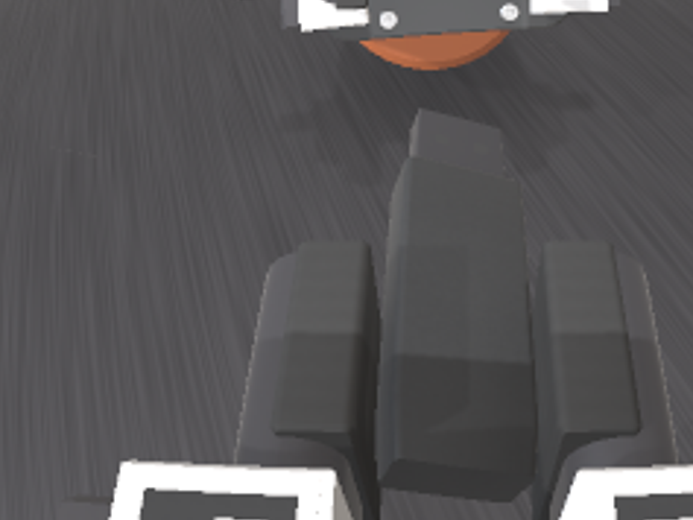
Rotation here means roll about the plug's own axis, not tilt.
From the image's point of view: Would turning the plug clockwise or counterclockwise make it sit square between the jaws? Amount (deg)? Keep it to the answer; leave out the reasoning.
Counterclockwise, 19°
